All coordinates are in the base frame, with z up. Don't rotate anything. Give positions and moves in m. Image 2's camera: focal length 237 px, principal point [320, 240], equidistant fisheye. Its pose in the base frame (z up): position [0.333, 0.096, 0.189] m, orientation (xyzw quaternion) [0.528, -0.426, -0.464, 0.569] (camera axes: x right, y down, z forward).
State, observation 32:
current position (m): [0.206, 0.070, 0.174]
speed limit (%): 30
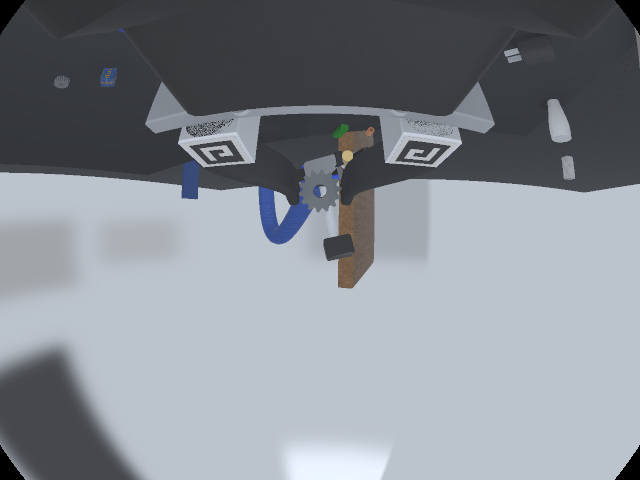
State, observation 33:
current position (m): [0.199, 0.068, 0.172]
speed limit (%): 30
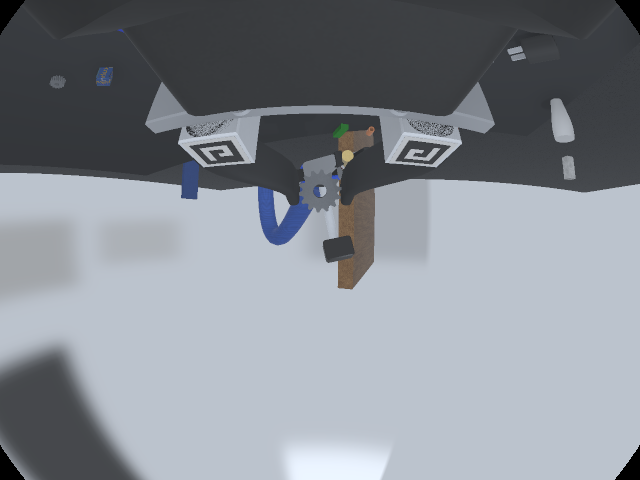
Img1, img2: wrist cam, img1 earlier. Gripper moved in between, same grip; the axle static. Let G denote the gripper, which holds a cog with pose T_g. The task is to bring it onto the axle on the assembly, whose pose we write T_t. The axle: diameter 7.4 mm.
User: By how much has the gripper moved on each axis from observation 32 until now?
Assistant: [-0.007, -0.002, -0.002]
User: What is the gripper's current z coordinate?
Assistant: 0.172
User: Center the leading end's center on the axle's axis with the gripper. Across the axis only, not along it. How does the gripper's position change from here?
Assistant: [0.008, -0.014, -0.022]
